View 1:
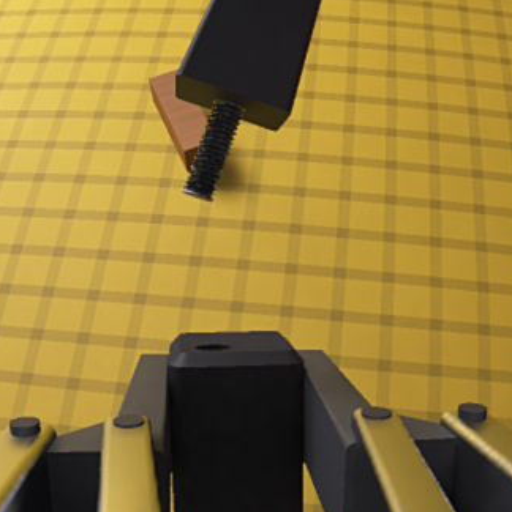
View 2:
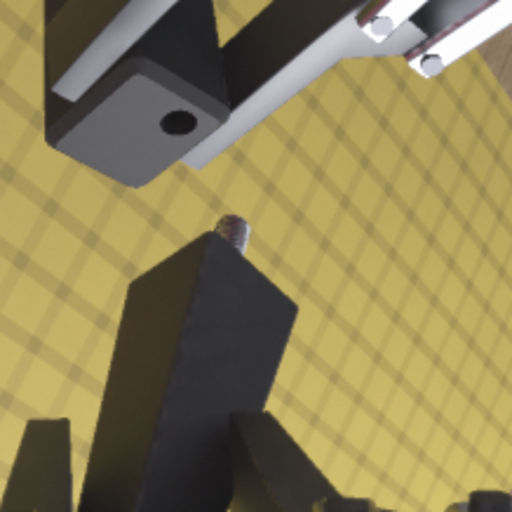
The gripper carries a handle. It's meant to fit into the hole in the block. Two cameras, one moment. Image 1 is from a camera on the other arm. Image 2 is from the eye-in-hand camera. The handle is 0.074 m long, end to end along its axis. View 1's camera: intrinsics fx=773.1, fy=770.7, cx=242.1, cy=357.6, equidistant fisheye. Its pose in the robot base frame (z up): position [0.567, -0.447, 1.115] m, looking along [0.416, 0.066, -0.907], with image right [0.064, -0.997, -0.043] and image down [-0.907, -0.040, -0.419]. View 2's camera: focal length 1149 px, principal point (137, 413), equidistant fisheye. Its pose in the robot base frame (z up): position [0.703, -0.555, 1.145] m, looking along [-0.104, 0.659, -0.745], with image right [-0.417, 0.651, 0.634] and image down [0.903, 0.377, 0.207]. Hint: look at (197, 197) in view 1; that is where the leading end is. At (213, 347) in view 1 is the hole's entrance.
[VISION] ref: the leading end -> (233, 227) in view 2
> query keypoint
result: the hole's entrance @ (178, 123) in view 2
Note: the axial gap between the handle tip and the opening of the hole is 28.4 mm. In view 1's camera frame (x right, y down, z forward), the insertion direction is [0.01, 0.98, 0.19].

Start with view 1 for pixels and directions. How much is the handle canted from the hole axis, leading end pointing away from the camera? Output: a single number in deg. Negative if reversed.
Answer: -4

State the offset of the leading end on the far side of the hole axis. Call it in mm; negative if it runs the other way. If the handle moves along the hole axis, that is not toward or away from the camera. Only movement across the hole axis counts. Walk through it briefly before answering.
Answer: View 1: leading end at (197, 197), hole at (213, 347)
View 2: leading end at (233, 227), hole at (178, 123)
Let g be the gap along the axis, d the offset away from view 1's camera, and s the offset to the right in view 1
s ≈ -2.5 mm
In view 1 it looks 26.6 mm out along the axis: 0.99 g + 0.17 d = 26.6
In view 2 it looks 7.3 mm across the axis (right is positive): -0.75 d - 0.67 s = 7.3
Solving: g = 28.2 mm, d = -7.5 mm
Answer: -7.5

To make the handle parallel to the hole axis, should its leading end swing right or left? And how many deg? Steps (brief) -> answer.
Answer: Leading end at (197, 197)
30 mm back along its center line: (251, 43)
If it were straight, that would be at (195, 32)
The difference has a component of 56.7 px right
At about 5.6 px/mm, that's 56.7 / 5.6 = 10.1 mm
Its rear end leans asin(10.1 / 30) = 20° that way, so its leading end points left
Answer: Right, 20°

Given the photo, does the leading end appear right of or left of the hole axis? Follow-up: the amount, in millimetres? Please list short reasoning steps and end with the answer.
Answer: Leading end at (197, 197), hole at (213, 347)
Gap along the axis ≈ 28.4 mm
Pushed straight in, it lands at (200, 354)
Its miss has a component of 13.5 px left
Scale that way ≈ 5.39 px/mm
Offset = 13.5 / 5.39 = 2.5 mm
Answer: Left, 2.5 mm

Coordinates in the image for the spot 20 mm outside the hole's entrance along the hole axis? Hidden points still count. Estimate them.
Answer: (211, 242)

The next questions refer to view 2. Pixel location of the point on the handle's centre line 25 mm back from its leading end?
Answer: (203, 329)

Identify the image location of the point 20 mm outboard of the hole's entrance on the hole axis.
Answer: (187, 205)

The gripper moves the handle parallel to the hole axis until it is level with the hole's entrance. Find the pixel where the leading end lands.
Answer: (217, 107)

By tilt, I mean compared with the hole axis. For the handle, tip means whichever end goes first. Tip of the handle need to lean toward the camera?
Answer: Yes

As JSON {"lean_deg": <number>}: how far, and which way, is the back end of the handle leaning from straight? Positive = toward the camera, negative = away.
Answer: {"lean_deg": 13}

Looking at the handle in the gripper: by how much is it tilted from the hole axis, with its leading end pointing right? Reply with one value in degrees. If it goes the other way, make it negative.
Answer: 16

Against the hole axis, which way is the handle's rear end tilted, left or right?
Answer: Left
